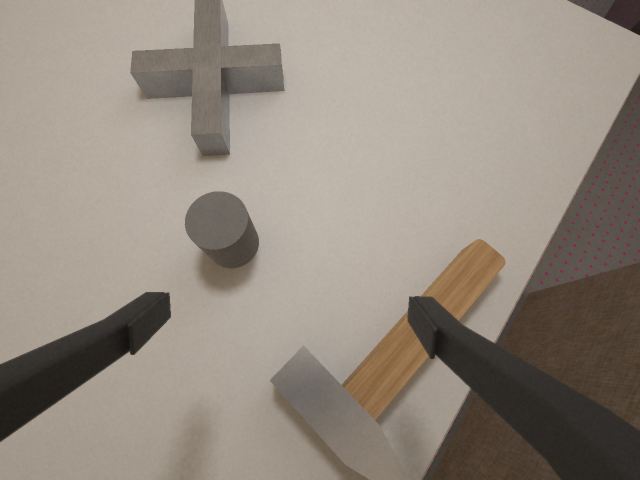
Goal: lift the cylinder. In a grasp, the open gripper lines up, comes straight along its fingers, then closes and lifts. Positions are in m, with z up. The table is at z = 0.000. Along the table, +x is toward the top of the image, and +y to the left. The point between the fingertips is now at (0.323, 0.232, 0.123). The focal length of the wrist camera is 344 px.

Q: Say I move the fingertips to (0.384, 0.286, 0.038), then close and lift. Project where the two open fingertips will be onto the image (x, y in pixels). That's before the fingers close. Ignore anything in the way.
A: (154, 237) and (299, 240)

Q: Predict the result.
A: It's held firmly, and lifts cleanly.
